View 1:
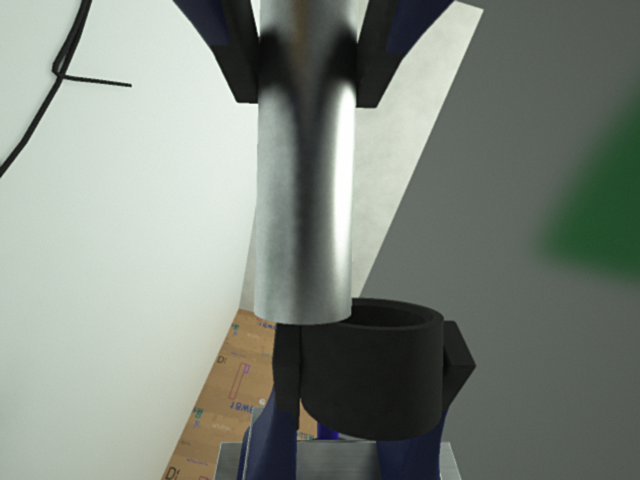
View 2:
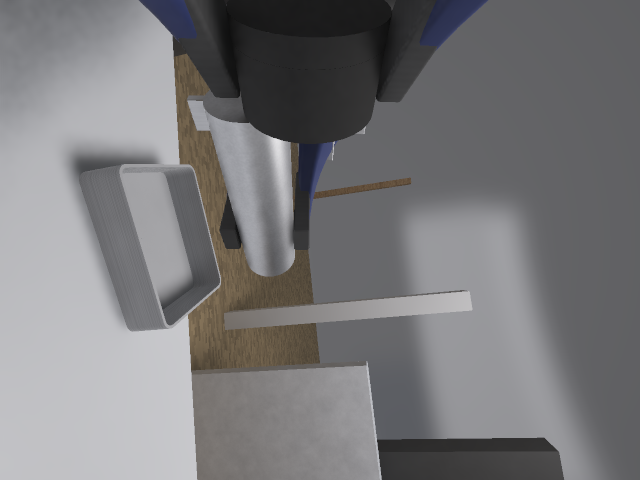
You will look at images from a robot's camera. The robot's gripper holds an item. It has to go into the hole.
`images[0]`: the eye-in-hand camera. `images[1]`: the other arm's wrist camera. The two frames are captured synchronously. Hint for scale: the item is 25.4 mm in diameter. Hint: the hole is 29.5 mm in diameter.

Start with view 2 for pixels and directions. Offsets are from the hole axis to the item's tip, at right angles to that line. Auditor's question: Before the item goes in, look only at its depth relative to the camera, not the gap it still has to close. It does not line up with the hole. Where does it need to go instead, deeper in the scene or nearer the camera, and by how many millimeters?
Nearer the camera, 5.2 mm

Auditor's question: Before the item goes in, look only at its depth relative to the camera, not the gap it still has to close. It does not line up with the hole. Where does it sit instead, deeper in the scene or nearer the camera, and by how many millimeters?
Deeper in the scene, 5.2 mm

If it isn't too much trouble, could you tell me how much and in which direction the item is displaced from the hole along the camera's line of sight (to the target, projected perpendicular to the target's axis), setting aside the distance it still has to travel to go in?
5.2 mm away from the camera

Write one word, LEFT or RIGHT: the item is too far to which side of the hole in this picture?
LEFT

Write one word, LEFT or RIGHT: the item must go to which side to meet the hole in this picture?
RIGHT
